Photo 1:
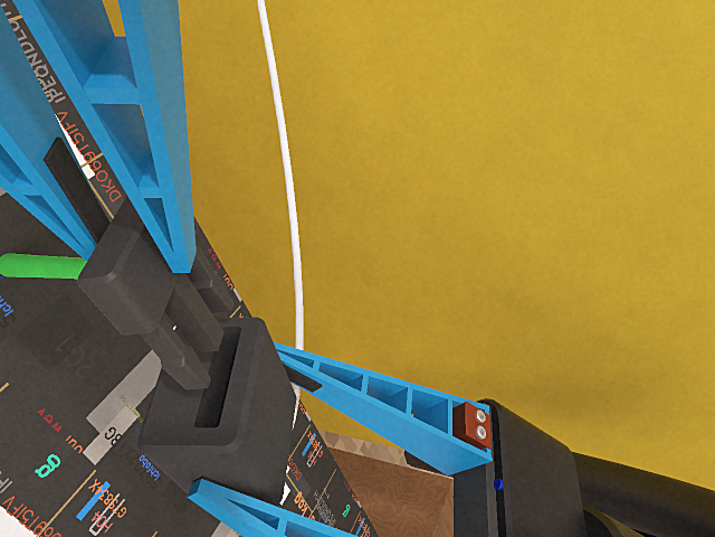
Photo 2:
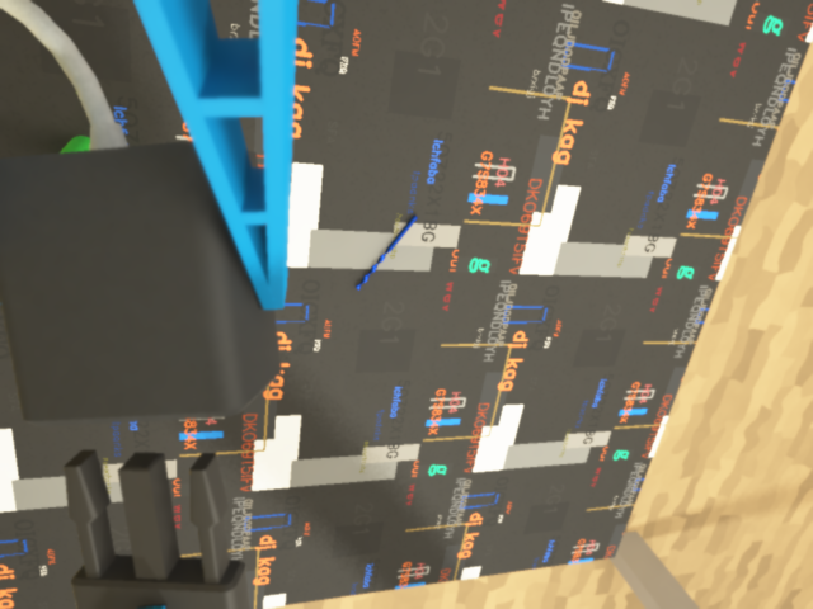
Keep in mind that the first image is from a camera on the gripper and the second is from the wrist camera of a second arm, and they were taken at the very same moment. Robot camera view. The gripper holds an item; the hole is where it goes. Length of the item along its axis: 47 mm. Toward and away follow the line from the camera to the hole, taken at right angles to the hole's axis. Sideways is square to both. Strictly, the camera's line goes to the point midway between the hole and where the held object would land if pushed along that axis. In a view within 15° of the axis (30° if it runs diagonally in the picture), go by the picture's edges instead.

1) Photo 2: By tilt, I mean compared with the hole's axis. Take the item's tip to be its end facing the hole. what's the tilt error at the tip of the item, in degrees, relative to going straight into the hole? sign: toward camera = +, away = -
+8°
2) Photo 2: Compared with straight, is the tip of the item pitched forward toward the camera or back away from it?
The tip is pitched forward toward the camera.
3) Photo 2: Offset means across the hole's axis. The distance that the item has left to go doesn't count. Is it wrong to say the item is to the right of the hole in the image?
Yes
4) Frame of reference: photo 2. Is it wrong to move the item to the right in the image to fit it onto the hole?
No
